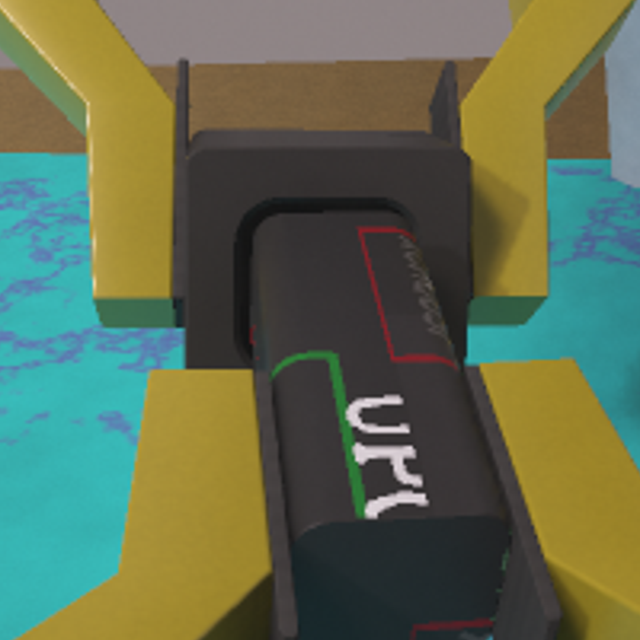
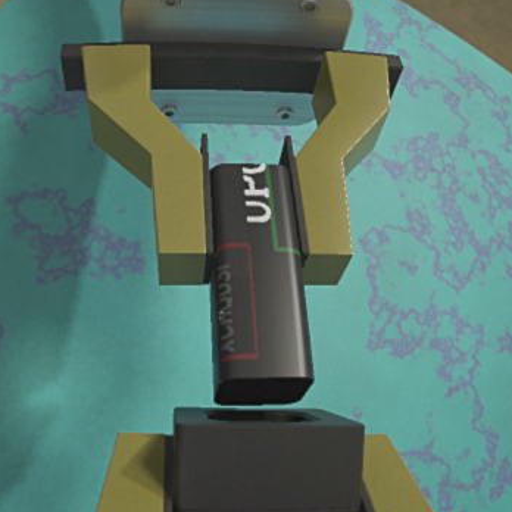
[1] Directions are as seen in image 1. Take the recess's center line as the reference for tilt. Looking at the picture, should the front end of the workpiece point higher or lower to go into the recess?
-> lower

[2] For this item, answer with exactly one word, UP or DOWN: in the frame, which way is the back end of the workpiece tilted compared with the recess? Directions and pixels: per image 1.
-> DOWN

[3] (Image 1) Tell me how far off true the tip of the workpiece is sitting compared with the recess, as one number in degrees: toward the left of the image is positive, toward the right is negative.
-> 2°

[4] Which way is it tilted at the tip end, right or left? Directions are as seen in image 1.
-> left

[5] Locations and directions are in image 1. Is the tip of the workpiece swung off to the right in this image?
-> No.

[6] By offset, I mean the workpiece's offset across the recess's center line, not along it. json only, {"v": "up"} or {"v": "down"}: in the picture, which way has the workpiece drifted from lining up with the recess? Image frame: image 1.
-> {"v": "up"}

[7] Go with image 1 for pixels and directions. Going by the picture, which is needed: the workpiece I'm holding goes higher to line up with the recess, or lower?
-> lower

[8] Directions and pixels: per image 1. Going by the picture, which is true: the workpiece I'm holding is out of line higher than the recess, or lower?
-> higher
